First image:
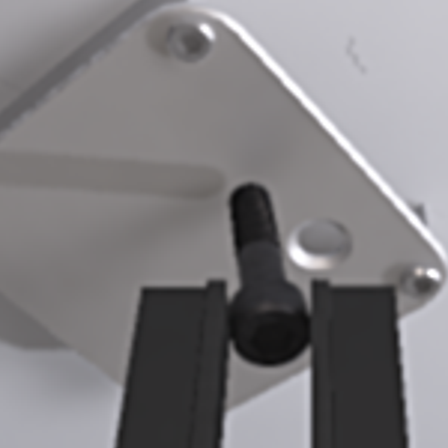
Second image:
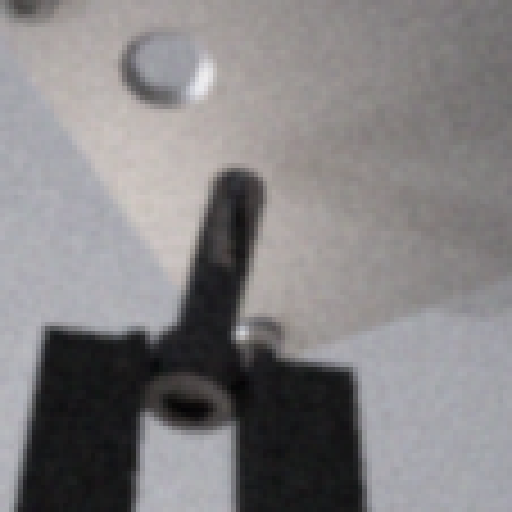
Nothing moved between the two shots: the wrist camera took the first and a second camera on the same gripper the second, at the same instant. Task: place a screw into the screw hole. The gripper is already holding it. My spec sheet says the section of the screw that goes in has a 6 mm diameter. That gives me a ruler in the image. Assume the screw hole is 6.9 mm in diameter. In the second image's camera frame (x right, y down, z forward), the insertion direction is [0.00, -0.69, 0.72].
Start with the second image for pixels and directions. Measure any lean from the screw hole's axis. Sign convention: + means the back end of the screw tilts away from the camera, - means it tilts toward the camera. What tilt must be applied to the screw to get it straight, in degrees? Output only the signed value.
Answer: -5
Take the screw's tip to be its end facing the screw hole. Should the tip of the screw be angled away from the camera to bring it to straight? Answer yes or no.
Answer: yes
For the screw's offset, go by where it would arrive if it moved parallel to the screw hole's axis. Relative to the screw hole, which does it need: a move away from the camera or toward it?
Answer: toward
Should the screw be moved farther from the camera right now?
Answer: No
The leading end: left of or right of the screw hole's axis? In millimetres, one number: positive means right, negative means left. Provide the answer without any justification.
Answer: 8
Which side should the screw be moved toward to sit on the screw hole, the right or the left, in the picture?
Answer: left
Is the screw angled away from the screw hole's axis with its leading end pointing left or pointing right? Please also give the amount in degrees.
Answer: right, 8°
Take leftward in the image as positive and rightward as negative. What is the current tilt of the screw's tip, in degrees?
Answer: -8°
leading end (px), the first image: [249, 200]
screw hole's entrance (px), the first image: [320, 244]
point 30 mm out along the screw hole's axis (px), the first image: [322, 398]
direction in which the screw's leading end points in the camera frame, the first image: [-0.13, -0.61, 0.79]
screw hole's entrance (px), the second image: [166, 69]
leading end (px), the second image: [239, 188]
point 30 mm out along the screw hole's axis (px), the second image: [149, 244]
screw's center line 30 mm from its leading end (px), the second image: [189, 399]
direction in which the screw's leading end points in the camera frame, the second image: [0.15, -0.74, 0.65]
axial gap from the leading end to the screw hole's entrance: 4 mm
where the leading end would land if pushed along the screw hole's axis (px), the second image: [239, 168]
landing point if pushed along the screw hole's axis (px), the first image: [251, 184]
